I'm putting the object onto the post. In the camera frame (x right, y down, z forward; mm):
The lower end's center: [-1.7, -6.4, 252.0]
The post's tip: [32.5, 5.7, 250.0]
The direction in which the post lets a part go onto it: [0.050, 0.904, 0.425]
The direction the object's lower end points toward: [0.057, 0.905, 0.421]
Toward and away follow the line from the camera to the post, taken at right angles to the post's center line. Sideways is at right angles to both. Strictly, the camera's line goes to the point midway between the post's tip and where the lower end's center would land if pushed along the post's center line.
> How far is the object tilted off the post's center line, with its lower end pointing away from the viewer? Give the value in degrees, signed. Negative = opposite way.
0
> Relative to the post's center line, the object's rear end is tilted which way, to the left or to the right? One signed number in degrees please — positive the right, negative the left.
0
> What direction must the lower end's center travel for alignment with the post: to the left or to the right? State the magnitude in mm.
33.9 mm right
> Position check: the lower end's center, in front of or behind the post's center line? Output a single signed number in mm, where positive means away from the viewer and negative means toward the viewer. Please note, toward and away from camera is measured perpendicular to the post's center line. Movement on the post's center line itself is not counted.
5.4
